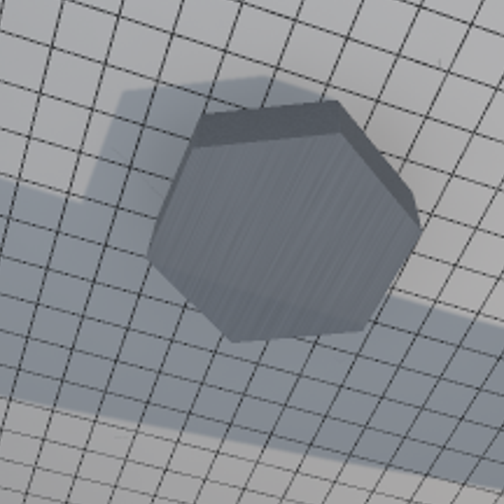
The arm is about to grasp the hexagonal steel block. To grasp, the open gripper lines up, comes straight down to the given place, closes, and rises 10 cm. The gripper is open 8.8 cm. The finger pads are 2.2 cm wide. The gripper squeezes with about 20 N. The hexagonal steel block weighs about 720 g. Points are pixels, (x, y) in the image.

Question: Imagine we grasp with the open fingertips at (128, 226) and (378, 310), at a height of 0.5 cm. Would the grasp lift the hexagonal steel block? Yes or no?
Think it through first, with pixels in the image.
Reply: Way in: clear.
The fingers overlap it by 1.5 cm from their tips.
Width at the pads: 7.1 cm
Once gripped, the pads press on it head-on.
Weight: about 720 g
Center of mass: (283, 224), 2.3 cm horizontally from the middle of where it's gripped
The pads can hold that.
Answer: Yes
